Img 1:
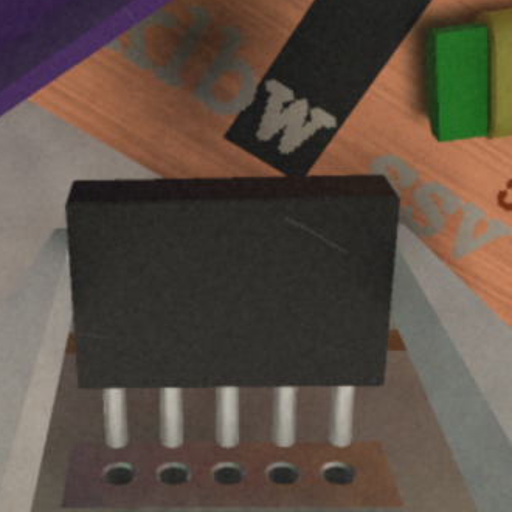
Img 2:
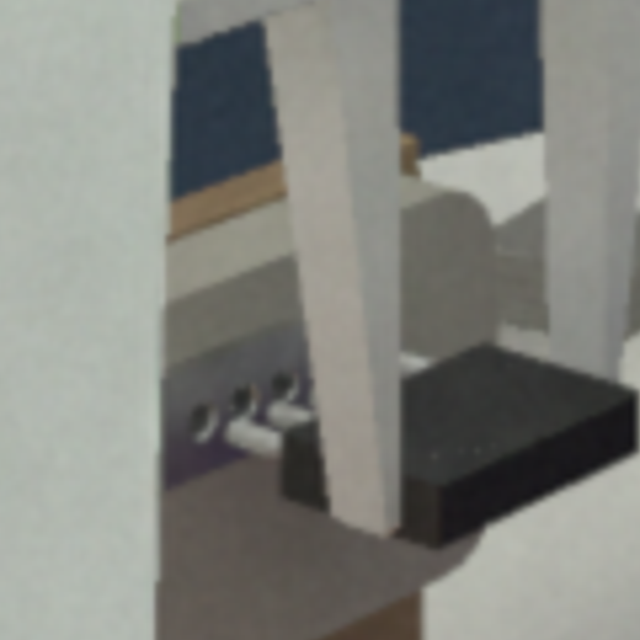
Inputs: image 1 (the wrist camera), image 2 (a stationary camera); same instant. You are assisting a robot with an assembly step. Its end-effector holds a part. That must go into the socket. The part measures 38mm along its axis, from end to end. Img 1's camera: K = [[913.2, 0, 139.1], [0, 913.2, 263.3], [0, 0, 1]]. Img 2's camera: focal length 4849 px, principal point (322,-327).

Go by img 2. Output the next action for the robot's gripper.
It's lined up and straight, so slide it straight in.
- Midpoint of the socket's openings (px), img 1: (228,473)
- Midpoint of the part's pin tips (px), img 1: (227,440)
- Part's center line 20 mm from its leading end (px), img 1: (228,317)
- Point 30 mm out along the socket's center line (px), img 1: (230,288)
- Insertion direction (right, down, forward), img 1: [0.03, 0.91, 0.41]
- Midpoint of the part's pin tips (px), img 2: (316,396)
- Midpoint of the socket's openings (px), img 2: (284,384)
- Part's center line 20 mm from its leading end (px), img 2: (431,433)
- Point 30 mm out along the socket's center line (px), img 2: (457,439)
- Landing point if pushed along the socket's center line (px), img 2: (285,386)
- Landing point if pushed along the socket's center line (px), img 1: (227,472)
